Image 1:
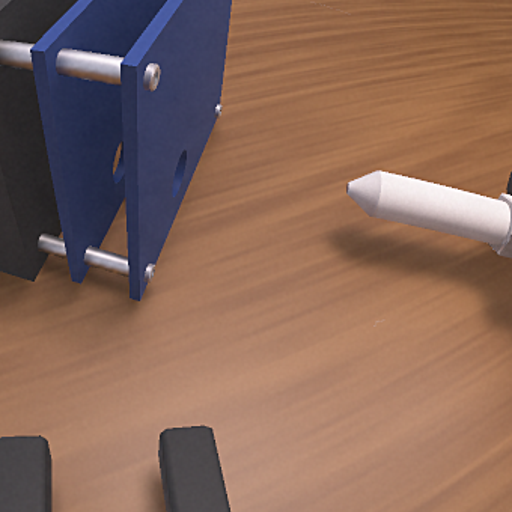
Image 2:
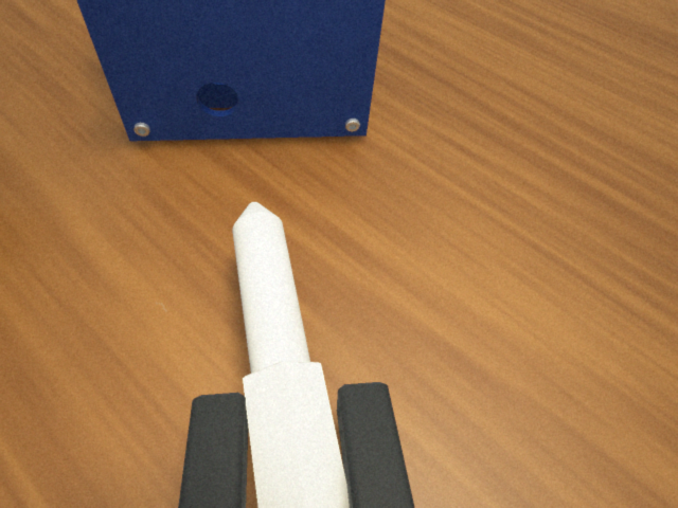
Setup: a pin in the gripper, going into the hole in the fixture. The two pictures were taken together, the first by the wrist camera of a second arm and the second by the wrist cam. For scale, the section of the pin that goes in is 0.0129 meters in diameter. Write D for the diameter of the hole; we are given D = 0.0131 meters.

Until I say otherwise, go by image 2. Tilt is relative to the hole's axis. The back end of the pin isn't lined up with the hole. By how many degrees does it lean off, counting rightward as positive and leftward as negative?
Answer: +7°

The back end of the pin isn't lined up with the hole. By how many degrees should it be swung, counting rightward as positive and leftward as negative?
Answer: -7°

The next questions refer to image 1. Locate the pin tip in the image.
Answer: (347,187)

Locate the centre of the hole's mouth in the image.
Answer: (179,173)

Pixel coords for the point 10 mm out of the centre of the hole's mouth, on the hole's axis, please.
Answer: (216,182)

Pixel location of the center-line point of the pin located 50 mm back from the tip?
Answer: (504,224)

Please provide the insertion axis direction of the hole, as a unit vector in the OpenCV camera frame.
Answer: [-0.95, -0.28, 0.17]

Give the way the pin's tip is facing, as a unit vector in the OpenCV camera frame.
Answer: [-0.98, -0.18, 0.11]

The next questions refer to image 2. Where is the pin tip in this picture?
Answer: (254,205)

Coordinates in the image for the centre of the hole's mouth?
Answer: (217,99)

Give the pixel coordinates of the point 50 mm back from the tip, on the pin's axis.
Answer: (284,384)

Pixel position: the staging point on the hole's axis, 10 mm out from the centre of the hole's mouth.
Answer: (216,121)

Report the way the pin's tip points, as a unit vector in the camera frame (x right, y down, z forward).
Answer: [-0.22, -0.81, 0.55]

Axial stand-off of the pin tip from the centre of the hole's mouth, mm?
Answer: 44.4 mm

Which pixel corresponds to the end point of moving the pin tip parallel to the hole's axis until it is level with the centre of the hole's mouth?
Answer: (253,98)

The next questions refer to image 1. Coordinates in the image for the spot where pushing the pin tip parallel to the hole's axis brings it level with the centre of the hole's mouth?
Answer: (191,145)

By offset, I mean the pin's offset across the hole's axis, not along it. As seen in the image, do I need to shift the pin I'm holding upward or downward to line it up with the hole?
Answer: downward

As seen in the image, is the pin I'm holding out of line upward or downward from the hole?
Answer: upward
